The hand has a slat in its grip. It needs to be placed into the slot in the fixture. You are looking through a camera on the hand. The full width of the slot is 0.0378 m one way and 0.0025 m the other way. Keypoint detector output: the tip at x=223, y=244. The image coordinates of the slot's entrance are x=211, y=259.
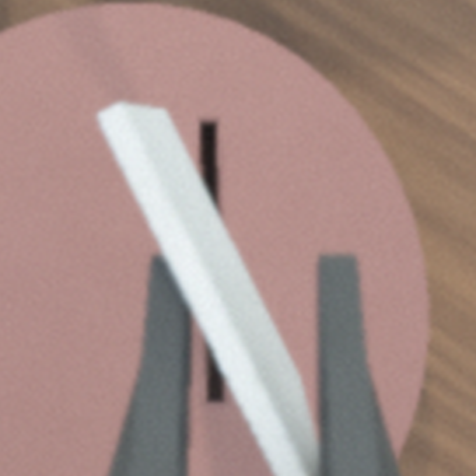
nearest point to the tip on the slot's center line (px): x=208, y=271
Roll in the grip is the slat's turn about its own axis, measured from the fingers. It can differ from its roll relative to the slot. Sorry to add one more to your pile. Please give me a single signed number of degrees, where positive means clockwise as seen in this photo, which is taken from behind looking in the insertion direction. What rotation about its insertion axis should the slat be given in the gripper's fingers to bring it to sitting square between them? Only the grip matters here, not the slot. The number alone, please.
28
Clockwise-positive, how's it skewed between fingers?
-28°
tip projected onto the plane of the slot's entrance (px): x=225, y=234
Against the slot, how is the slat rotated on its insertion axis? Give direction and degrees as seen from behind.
Anticlockwise 26°
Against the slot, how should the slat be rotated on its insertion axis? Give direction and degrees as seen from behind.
Clockwise 26°
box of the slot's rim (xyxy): [199, 120, 224, 403]
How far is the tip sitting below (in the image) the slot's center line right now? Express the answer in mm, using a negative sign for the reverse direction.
-3.3
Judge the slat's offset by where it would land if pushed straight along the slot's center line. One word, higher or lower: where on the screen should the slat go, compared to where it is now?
lower
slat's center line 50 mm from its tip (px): x=221, y=282
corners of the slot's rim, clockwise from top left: x=199, y=120, x=216, y=120, x=224, y=402, x=206, y=403
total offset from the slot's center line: 3.9 mm
